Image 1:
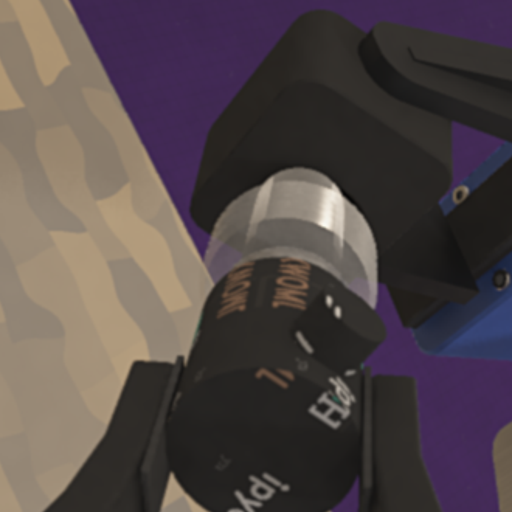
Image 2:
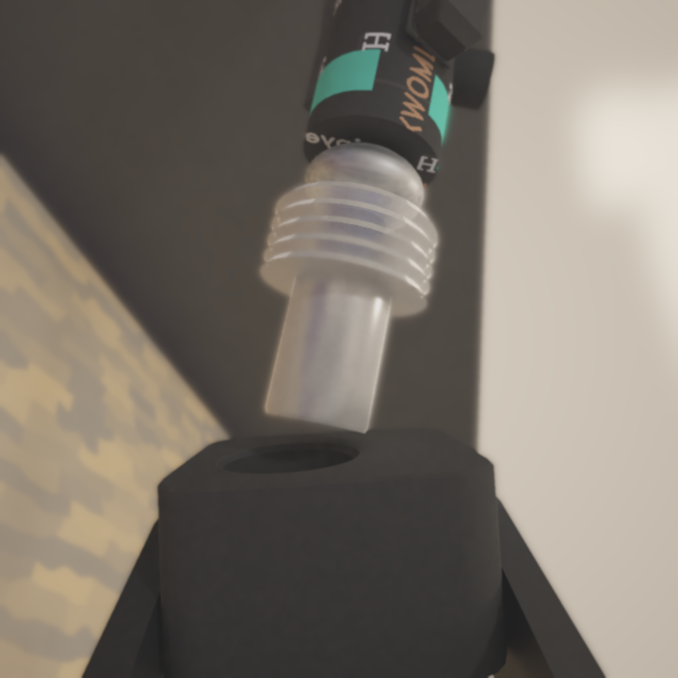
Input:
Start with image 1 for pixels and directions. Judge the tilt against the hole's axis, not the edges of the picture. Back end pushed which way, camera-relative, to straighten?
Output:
Away from the camera.
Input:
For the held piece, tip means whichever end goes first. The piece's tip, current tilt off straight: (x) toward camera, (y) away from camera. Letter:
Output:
y
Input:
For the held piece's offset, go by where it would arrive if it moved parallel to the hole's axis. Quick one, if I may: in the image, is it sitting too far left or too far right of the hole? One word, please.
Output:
left
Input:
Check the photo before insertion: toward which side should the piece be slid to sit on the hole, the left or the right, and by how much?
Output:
The right, 2.5 mm
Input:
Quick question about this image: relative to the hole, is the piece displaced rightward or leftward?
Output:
It's displaced leftward.
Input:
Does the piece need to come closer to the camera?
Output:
No.
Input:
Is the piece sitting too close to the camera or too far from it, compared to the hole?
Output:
Too close
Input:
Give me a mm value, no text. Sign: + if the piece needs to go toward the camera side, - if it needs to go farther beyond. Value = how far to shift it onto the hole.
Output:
-5.9
